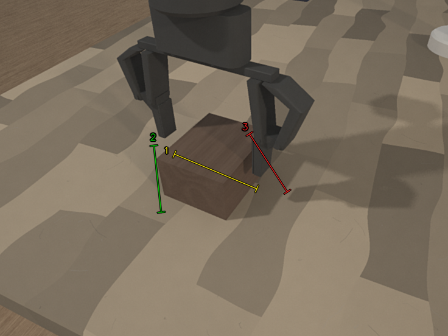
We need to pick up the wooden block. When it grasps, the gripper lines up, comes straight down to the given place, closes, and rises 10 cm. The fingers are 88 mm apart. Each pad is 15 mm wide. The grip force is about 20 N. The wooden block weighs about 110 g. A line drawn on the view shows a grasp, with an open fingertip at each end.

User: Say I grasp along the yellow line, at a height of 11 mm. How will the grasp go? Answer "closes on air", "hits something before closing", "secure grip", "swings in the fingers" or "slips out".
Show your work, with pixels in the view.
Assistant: Open fingertips: (174, 154) and (256, 188)
Way in: clear.
The fingers overlap it by 28 mm from their tips.
Width at the pads: 62 mm
Once gripped, the pads press on it head-on.
Weight: about 110 g
Center of mass: (216, 162), 2 mm horizontally from the middle of where it's gripped
The pads can hold that.
Answer: secure grip
